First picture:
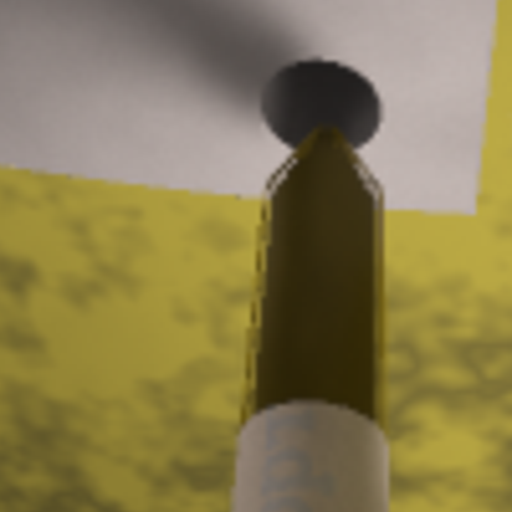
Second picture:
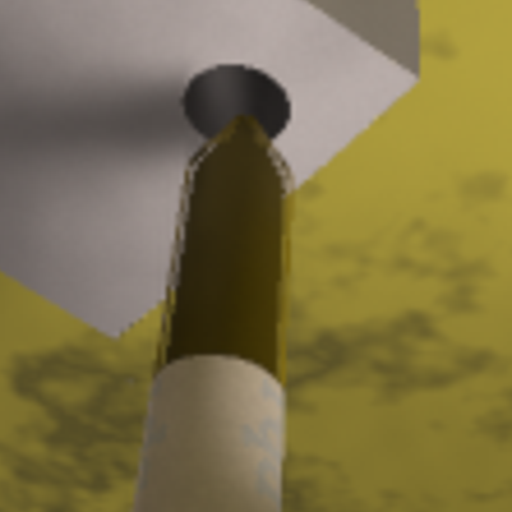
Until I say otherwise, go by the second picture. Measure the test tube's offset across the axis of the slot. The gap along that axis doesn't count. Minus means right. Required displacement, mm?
1.3 mm

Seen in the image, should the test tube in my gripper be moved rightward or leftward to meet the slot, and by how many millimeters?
Leftward, 1.3 mm

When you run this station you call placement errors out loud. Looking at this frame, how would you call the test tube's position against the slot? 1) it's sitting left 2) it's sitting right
2

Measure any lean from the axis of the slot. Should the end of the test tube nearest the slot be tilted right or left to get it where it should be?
right

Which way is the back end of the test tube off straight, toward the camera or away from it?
Toward the camera, by 2°.

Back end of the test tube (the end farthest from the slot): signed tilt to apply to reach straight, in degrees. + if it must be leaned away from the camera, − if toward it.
2°

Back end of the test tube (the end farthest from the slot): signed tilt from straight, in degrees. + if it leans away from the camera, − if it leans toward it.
-2°
